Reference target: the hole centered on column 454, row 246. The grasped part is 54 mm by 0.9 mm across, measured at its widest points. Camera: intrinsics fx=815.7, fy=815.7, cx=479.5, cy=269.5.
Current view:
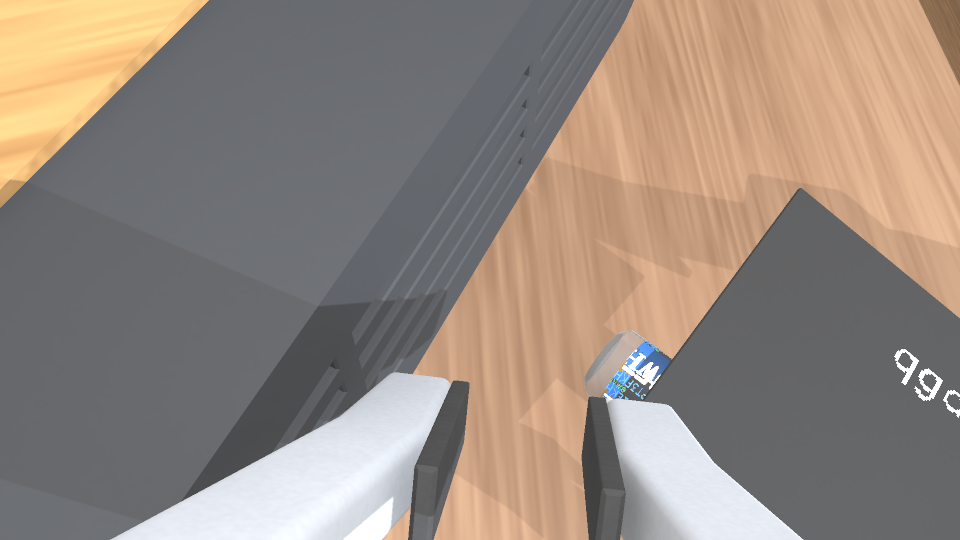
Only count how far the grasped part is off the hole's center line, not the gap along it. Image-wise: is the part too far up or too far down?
Too far up

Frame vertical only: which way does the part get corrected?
Toward the bottom

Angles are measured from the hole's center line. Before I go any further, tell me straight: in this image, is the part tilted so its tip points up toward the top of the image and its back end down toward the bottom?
Yes

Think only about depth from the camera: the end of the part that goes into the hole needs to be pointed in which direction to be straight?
Away from the camera

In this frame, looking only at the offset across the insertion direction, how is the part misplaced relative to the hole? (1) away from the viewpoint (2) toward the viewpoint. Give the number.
1
